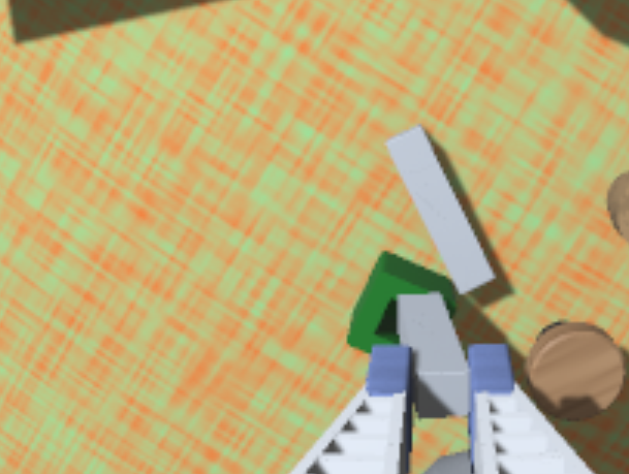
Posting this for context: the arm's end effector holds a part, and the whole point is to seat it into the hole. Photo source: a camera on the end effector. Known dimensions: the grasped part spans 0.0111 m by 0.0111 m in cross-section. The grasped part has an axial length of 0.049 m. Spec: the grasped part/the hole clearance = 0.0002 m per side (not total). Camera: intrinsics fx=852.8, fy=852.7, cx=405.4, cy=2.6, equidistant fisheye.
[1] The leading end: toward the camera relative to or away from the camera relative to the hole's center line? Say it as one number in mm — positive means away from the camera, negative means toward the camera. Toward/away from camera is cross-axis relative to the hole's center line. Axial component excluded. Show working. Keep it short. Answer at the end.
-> Leading end at (419, 312), hole at (401, 324)
Gap along the axis ≈ 3.5 mm
Pushed straight in, it lands at (419, 309)
Its miss has a component of 15.1 px toward the camera
Scale that way ≈ 3.47 px/mm
Offset = 15.1 / 3.47 = 4.4 mm
Final answer: -4.4

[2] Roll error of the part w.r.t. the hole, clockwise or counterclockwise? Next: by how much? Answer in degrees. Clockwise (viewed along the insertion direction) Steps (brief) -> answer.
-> Across its leading end, its midline runs from (398, 313) to (440, 311)
Matched to the hole, that would run from (400, 305) to (438, 320)
So it's rolled about 25° counterclockwise
Final answer: 25 degrees counterclockwise

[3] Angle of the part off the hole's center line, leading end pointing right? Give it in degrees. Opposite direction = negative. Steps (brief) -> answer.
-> Leading end at (419, 312)
30 mm back along its center line: (432, 359)
If it were straight, that would be at (421, 350)
The difference has a component of 11.4 px right
At about 4.32 px/mm, that's 11.4 / 4.32 = 2.6 mm
Its rear end leans asin(2.6 / 30) = 5° that way, so its leading end points left
Final answer: -5

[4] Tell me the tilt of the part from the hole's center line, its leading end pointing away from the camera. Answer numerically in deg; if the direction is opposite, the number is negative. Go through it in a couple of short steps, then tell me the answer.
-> Leading end at (419, 312)
30 mm back along its center line: (432, 359)
If it were straight, that would be at (421, 350)
The difference has a component of 9.7 px away from the camera
At about 3.95 px/mm, that's 9.7 / 3.95 = 2.5 mm
Its rear end leans asin(2.5 / 30) = 5° that way, so its leading end points toward the camera
Final answer: -5
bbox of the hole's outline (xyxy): [373, 297, 430, 350]
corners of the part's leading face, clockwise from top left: (398, 294), (440, 292), (440, 330), (398, 332)
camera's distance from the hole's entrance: 23.6 cm
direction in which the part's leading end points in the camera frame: [-0.09, -0.01, 1.00]
